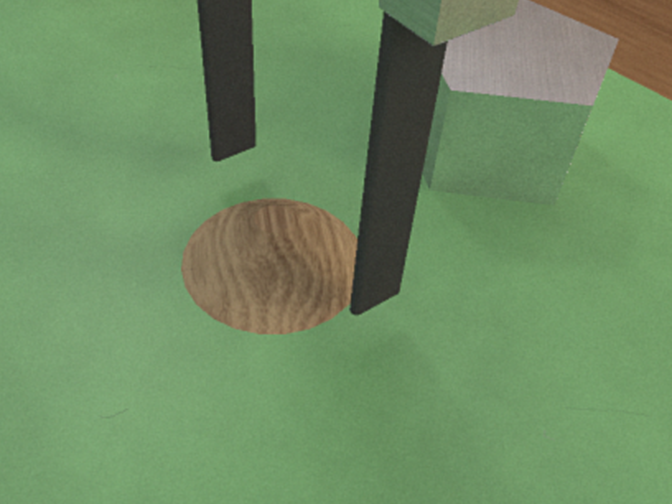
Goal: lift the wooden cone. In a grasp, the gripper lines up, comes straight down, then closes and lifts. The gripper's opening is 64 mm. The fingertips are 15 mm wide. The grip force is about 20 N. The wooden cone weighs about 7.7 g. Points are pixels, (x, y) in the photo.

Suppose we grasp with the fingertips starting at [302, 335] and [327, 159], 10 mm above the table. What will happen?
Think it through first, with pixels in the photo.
Way in: clear.
The fingers overlap it by 6 mm from their tips.
They meet a corner or a slope.
That's too steep for friction to hold.
Answer: It slips out of the fingers as they lift.
